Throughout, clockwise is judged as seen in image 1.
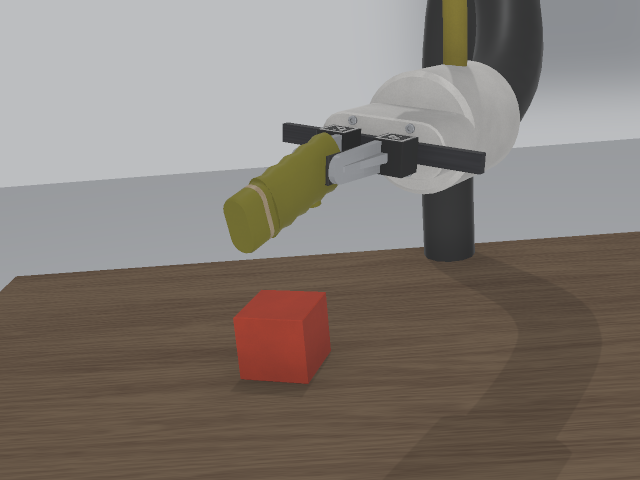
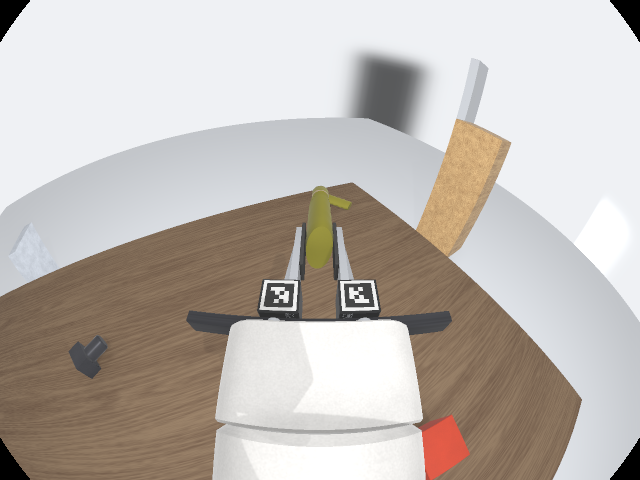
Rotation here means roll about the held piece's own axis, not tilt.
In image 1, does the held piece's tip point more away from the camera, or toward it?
toward
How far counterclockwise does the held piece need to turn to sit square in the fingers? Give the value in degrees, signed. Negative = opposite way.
-7
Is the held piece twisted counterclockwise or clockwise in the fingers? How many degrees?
7° counterclockwise
